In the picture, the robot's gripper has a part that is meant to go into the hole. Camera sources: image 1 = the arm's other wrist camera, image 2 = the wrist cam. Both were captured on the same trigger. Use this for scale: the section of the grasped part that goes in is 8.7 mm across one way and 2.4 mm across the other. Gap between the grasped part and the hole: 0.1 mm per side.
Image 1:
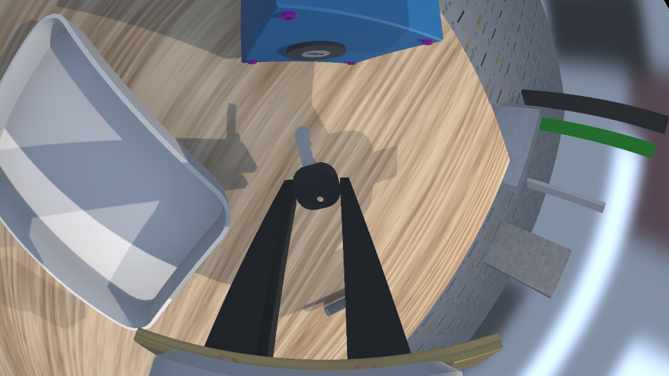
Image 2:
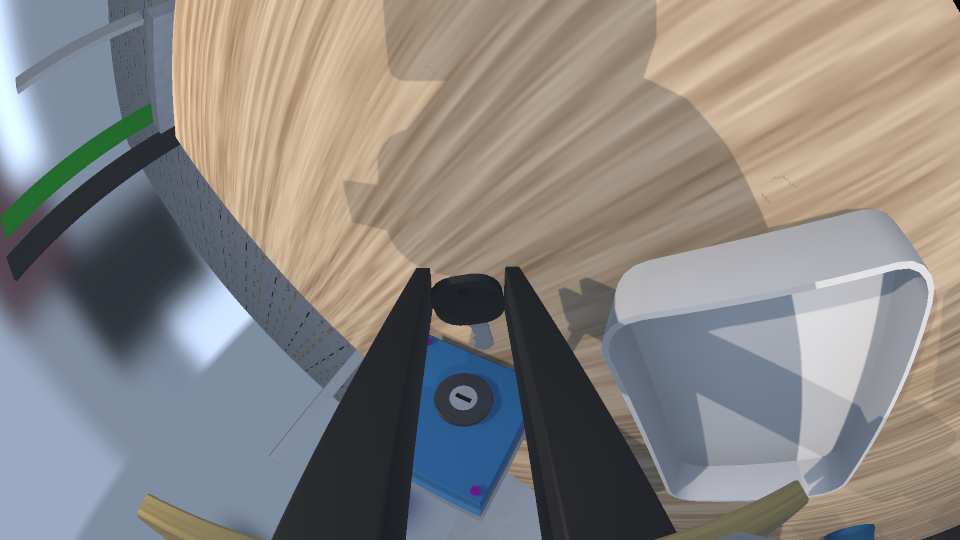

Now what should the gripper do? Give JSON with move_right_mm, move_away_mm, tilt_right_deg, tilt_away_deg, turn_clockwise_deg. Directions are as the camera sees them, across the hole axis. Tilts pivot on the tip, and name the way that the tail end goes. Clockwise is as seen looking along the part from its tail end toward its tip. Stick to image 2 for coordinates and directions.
{"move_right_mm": -11.1, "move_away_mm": -6.2, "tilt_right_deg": 11, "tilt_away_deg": 5, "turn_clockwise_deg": 29}

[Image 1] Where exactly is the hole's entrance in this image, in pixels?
(315, 53)

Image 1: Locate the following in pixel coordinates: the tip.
(300, 126)

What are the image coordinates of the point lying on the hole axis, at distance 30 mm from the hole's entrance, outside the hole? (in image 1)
(319, 109)

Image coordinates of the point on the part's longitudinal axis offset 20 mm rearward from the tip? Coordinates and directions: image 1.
(309, 161)

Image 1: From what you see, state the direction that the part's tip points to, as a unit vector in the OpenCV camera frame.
[-0.25, -0.94, -0.24]

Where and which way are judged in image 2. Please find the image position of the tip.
(485, 347)

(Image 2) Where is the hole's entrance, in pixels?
(463, 397)

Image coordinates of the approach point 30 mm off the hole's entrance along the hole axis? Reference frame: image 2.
(461, 369)

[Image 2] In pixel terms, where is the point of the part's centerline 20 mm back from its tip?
(476, 323)

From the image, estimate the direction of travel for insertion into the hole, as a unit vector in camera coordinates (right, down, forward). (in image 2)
[0.01, 0.72, 0.69]

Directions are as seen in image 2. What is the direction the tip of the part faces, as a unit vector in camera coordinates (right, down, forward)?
[0.20, 0.64, 0.74]

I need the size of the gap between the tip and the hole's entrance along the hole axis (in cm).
3.9

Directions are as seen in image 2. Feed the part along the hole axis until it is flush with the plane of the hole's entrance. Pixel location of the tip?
(484, 387)

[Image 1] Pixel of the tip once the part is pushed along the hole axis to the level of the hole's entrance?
(296, 58)

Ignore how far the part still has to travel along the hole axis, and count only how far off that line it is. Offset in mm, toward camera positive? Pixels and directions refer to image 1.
-7 mm

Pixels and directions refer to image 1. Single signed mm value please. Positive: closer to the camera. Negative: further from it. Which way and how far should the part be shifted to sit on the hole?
7

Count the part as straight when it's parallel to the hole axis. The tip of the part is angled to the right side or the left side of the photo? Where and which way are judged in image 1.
It is angled to the left side.

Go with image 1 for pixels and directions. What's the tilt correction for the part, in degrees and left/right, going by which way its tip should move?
11° right
